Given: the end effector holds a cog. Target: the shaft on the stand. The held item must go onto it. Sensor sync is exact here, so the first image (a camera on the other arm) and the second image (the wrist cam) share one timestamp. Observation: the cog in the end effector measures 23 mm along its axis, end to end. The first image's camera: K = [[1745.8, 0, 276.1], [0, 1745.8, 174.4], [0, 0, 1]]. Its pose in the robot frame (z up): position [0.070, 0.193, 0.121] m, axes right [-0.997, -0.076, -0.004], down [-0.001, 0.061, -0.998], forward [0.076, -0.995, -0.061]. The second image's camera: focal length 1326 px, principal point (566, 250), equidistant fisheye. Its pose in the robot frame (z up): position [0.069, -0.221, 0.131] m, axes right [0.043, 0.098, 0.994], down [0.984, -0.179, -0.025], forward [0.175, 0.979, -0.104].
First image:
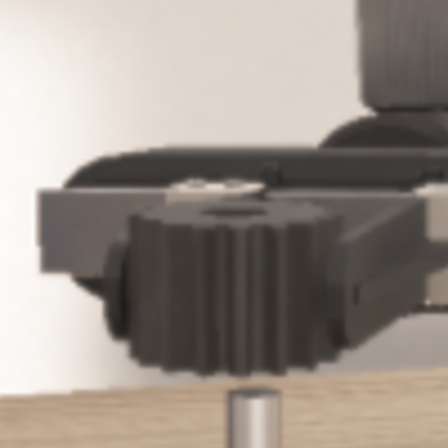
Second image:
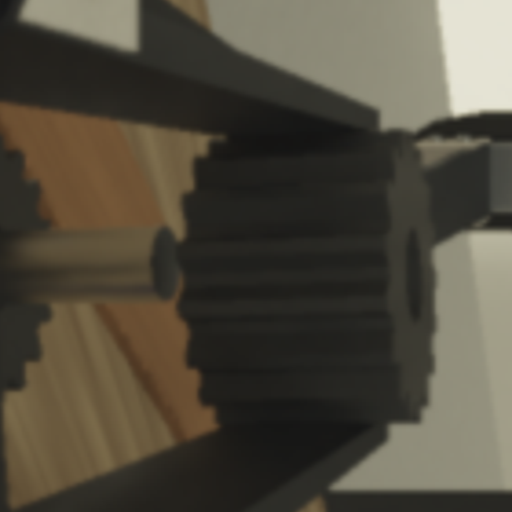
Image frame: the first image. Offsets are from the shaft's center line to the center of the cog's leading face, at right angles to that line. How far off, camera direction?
1.5 mm too close to the camera.

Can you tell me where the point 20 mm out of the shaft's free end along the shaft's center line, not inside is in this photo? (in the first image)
(253, 267)

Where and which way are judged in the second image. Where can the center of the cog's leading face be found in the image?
(224, 282)

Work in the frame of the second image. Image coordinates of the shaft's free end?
(166, 264)

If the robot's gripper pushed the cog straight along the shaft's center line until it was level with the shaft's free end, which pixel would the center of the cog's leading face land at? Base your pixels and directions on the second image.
(173, 283)

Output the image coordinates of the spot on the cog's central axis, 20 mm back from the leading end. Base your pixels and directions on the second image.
(391, 276)

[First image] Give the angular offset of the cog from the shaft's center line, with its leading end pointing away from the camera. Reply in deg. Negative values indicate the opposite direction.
3

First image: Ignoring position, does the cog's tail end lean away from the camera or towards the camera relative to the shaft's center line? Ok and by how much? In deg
Towards, 3 deg

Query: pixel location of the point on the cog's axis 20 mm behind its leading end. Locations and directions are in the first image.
(234, 228)

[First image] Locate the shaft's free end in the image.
(253, 392)

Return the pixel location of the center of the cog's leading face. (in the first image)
(235, 354)

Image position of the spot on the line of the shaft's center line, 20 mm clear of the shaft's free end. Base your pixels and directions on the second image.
(329, 260)

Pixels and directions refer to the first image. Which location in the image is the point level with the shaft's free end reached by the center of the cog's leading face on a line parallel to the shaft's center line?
(235, 394)

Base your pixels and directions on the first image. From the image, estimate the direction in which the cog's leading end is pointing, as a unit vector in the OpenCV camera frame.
[0.00, 0.99, 0.11]

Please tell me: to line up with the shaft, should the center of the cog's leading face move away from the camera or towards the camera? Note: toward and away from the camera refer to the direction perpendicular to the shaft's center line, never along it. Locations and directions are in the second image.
Towards

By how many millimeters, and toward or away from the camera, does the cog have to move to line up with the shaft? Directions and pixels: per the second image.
2.2 mm toward the camera.
